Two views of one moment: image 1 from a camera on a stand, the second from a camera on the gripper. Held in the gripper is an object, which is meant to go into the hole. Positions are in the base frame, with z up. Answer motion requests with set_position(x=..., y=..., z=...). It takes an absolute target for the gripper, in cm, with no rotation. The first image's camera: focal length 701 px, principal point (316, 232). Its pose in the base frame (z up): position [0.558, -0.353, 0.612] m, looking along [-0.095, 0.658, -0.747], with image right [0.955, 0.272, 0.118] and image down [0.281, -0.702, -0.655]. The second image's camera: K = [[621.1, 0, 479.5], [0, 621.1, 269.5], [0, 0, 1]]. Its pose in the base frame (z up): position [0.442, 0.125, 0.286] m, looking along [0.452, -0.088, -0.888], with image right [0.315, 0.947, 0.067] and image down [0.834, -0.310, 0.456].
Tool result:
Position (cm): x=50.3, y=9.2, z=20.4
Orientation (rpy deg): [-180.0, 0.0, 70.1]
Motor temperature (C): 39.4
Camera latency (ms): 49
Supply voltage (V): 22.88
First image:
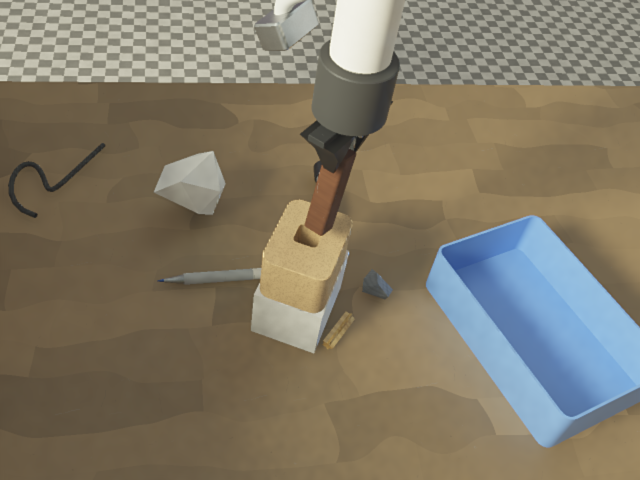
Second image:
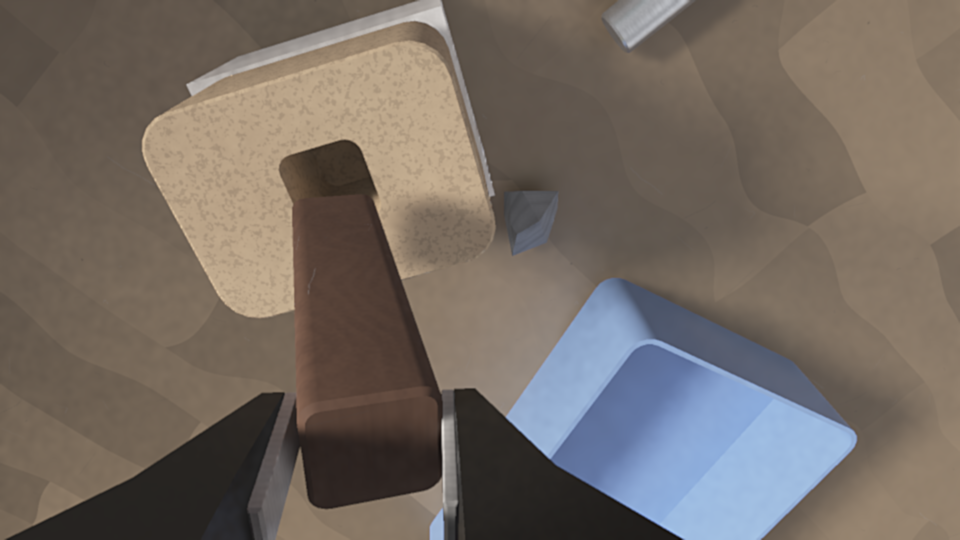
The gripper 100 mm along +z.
set_position(x=50.3, y=9.2, z=30.4)
